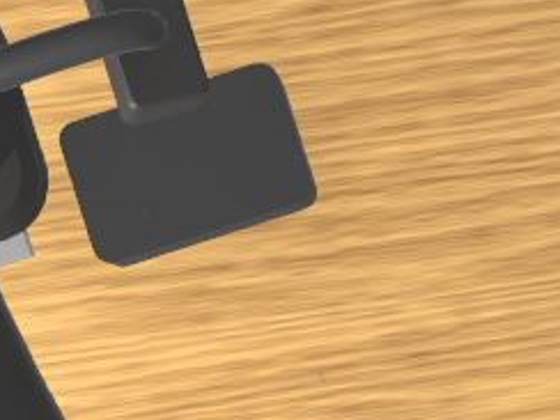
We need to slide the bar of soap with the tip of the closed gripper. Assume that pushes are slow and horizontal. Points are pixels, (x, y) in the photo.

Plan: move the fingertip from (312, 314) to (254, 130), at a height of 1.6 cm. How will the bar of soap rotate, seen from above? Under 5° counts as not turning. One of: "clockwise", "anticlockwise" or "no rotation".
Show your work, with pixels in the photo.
In the photo, it goes mostly up.
The center of mass is at (190, 166).
The push's line passes right of the center of mass.
Pushing up, right of the center of mass, turns it counterclockwise.
Answer: anticlockwise
